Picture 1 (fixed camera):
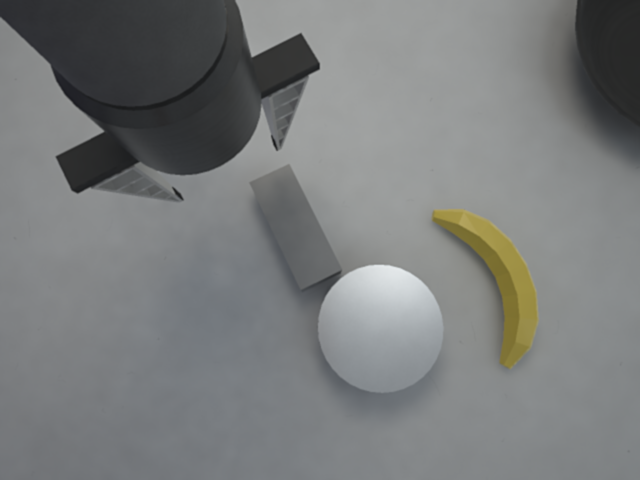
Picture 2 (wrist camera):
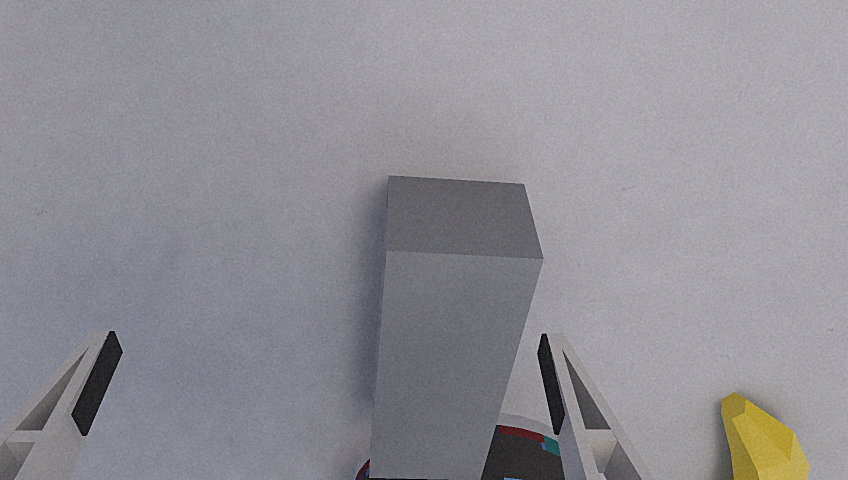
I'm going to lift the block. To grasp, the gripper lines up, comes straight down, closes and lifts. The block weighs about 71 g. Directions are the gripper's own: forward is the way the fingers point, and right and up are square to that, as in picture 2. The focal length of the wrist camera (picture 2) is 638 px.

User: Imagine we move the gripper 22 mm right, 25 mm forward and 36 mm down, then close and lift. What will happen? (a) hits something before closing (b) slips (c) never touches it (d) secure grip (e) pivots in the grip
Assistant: c

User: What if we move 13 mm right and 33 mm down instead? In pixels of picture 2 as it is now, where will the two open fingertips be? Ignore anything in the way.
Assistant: (227, 451) and (575, 449)

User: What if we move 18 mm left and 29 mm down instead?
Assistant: (66, 442) and (428, 441)

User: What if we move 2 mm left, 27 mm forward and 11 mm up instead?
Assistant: (144, 191) and (516, 197)

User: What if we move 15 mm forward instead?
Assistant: (147, 280) and (525, 283)

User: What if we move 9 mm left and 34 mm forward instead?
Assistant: (132, 216) and (472, 220)
